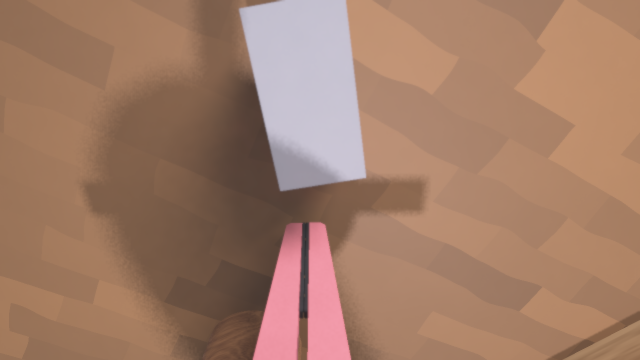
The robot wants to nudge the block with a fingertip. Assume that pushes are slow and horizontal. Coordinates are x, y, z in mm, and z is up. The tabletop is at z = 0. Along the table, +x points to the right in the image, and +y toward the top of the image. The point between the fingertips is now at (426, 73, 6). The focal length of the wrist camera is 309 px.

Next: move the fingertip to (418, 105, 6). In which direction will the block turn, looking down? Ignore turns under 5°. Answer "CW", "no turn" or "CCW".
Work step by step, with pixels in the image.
The push goes from (306, 226) to (284, 151).
In the image, it goes mostly up.
The center of mass is at (309, 94). Projected to the push's height, it's at (310, 90).
The push's line passes left of the center of mass.
Pushing up, left of the center of mass, turns it clockwise.
Answer: CW
